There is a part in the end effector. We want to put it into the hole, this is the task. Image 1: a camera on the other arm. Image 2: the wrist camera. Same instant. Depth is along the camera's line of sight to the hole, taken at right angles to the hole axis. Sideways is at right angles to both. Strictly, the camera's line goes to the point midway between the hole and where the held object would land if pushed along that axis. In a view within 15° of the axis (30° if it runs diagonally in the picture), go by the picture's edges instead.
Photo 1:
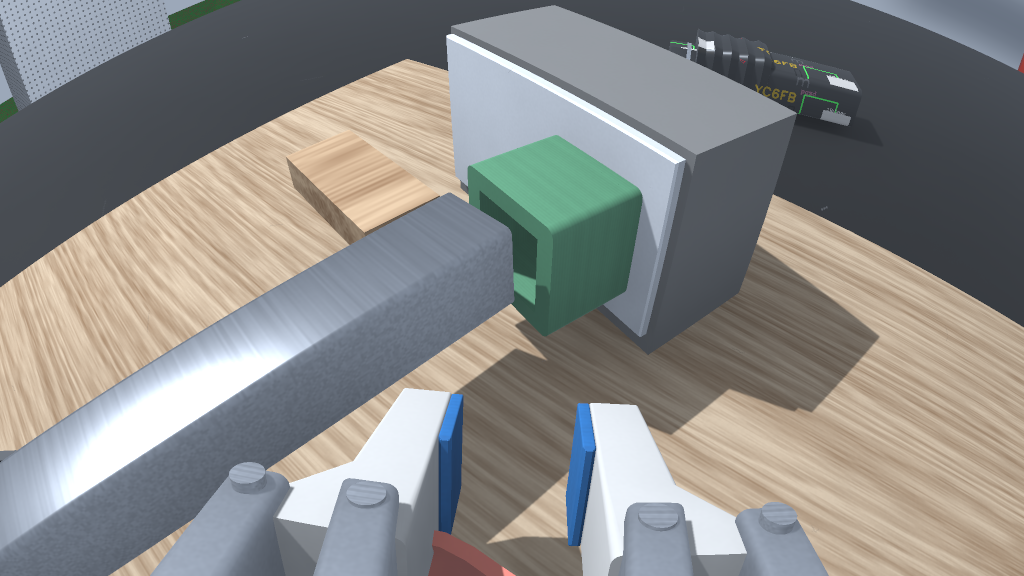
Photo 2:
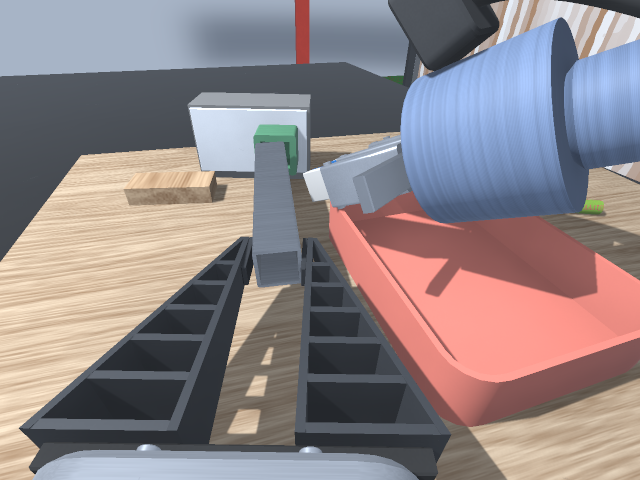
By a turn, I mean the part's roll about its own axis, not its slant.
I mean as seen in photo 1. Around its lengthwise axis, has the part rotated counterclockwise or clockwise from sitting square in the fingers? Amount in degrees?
counterclockwise, 2°
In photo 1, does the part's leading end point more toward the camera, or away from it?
away
